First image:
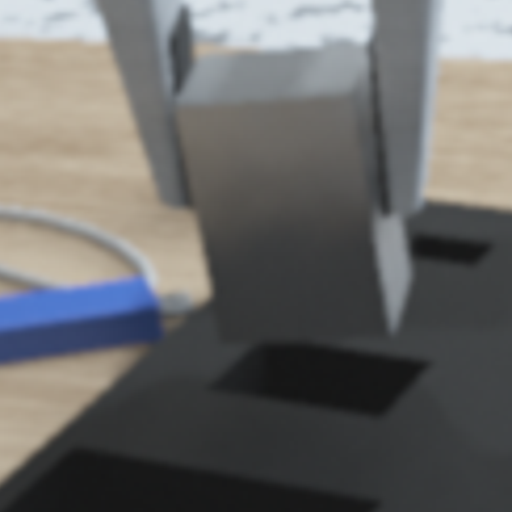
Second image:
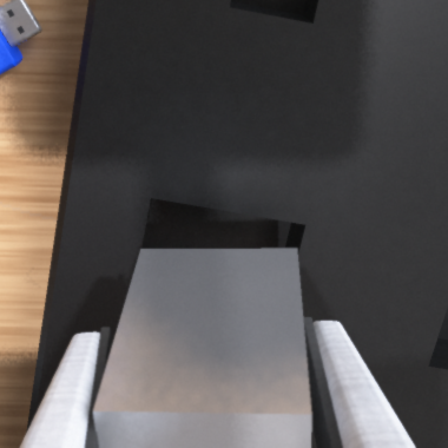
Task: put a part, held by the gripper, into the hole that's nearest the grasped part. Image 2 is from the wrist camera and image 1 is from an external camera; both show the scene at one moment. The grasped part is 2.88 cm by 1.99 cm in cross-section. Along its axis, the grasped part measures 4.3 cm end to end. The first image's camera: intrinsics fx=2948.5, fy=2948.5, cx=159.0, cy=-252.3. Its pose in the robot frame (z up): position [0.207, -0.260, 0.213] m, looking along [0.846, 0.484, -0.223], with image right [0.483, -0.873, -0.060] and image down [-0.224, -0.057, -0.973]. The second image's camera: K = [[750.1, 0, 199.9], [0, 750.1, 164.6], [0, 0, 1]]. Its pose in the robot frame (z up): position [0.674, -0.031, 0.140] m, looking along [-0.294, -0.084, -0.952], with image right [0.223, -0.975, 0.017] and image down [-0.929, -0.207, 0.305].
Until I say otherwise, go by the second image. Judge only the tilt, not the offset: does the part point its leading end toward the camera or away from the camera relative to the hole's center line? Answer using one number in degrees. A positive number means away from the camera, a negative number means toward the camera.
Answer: -5
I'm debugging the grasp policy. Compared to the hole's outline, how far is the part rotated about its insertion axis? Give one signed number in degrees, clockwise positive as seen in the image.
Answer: -13°
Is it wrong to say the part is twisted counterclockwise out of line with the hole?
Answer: No
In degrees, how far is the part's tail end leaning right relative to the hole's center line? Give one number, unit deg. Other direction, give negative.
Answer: -6
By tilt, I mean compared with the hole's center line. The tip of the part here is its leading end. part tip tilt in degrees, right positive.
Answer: 6
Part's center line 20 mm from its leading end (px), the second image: (214, 362)
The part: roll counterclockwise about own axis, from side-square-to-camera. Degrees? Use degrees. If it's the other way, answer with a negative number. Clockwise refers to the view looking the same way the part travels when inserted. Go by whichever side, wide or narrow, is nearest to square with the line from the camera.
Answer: 7
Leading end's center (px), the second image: (220, 294)
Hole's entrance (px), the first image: (320, 375)
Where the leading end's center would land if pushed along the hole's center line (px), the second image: (217, 266)
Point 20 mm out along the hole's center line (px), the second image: (222, 310)
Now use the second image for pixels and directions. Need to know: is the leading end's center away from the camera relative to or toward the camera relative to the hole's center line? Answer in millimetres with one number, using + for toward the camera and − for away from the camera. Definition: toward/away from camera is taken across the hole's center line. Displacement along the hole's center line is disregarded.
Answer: -1.0
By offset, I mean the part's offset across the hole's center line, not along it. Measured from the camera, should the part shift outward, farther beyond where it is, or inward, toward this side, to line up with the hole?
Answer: Inward
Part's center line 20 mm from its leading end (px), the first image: (296, 201)
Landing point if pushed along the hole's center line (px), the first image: (319, 377)
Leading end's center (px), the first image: (316, 310)
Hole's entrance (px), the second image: (217, 262)
